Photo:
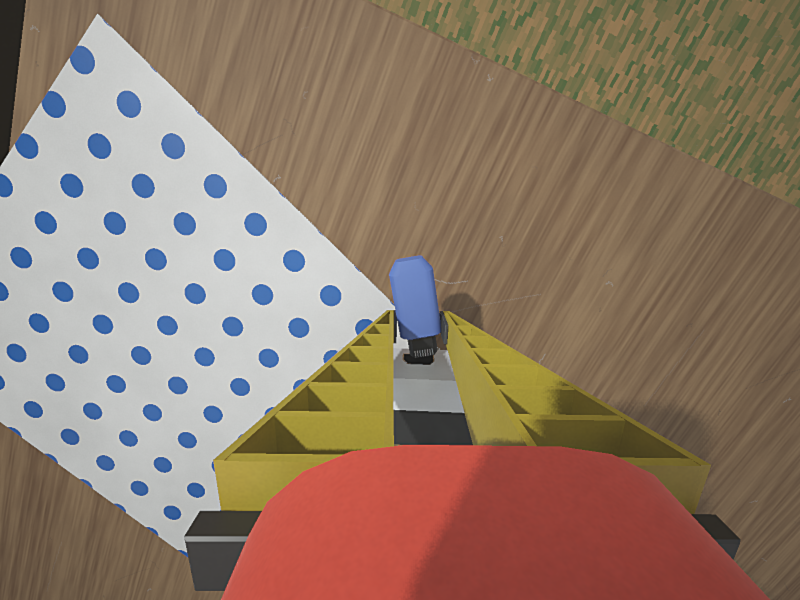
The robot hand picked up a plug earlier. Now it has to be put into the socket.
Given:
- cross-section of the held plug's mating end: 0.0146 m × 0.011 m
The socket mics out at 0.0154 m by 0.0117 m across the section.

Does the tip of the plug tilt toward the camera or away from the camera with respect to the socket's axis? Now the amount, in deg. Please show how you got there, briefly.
If it were straight, the plug would be seen about 67° from end-on
It's seen about 65° from end-on
Its back end leans 67 - 65 = 2° toward the camera, so its tip points away from the camera
So: away, 2°
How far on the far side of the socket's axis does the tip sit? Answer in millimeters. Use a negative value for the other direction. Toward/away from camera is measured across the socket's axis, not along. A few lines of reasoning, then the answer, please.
Tip at [423, 352], socket at [418, 359]
Gap along the axis ≈ 2.6 mm
Pushed straight in, it lands at [423, 356]
Its miss has a component of 2.7 px away from the camera
Scale that way ≈ 0.79 px/mm
Offset = 2.7 / 0.79 = 3.4 mm
So: 3.4
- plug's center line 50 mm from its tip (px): [408, 259]
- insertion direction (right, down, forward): [-0.03, 0.97, 0.26]
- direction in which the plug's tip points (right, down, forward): [0.16, 0.95, 0.28]
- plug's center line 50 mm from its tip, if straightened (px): [428, 257]
